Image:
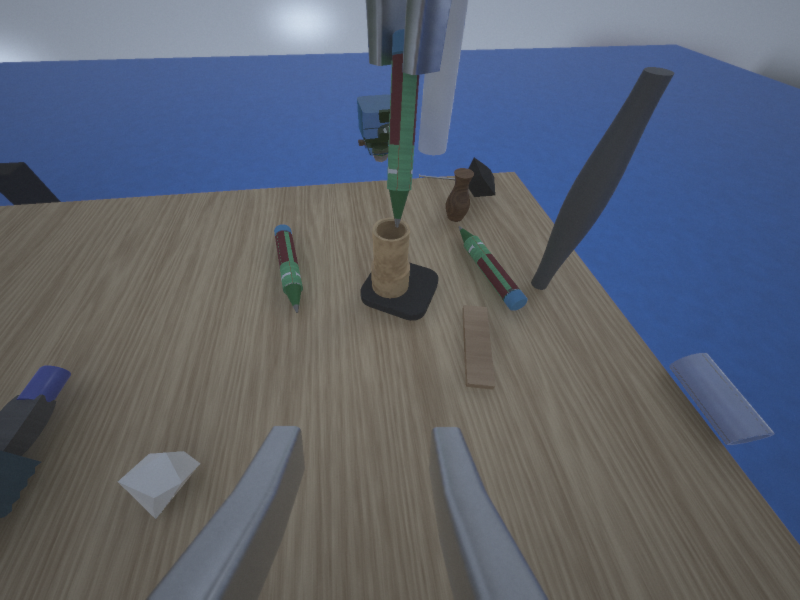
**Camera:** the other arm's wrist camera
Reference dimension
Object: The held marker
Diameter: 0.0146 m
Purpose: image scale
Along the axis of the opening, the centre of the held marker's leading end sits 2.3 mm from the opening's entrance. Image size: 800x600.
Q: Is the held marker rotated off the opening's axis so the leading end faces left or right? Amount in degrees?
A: left, 1°
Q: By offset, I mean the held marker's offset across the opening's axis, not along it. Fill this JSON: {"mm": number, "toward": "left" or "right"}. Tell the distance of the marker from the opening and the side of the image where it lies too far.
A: {"mm": 4, "toward": "right"}
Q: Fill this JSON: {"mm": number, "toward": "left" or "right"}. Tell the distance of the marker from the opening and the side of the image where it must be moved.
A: {"mm": 4, "toward": "left"}
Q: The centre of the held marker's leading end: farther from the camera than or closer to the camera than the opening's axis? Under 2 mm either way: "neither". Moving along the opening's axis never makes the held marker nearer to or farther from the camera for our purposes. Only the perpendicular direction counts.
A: neither
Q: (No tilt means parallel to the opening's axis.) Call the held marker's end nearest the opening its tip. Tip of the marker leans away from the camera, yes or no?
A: No
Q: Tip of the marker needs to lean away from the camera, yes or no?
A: Yes
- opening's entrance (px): (391, 228)
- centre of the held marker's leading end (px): (397, 227)
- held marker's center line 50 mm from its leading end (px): (401, 138)
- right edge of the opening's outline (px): (405, 229)
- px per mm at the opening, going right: 1.6
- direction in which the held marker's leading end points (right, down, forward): [-0.04, 0.89, 0.45]
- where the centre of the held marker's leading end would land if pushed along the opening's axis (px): (396, 230)
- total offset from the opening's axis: 4 mm
